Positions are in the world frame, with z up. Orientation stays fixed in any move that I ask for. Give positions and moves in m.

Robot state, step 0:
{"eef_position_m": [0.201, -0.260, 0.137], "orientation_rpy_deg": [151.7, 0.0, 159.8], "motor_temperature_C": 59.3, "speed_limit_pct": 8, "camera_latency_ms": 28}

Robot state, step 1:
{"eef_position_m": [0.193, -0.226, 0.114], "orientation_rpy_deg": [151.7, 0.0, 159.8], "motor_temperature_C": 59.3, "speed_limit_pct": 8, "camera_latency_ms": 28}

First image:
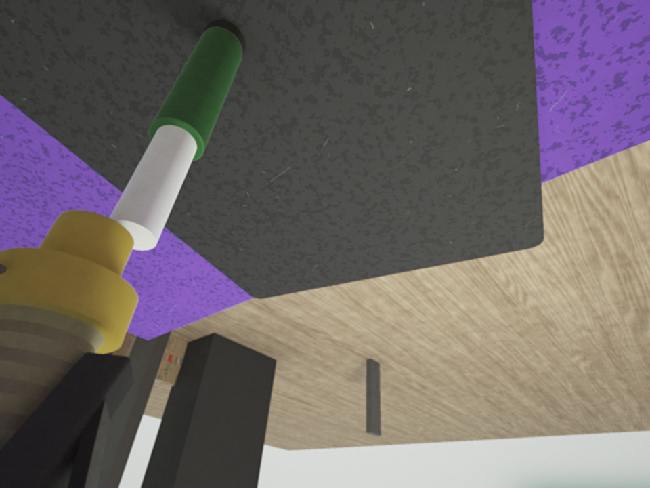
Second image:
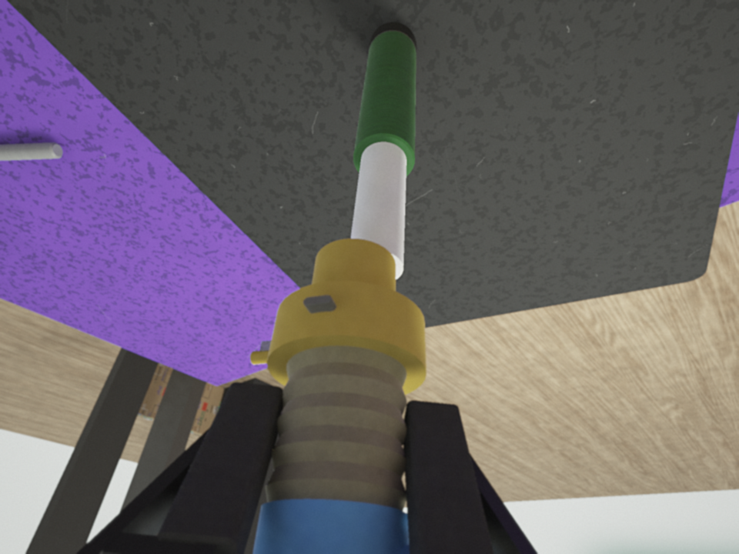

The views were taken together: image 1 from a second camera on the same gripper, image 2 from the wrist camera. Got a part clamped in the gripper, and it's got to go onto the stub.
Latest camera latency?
28 ms
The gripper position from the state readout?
[0.193, -0.226, 0.114]
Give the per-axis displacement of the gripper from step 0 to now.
[-0.008, 0.034, -0.023]
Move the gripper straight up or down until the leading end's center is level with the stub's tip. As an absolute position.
[0.193, -0.226, 0.109]
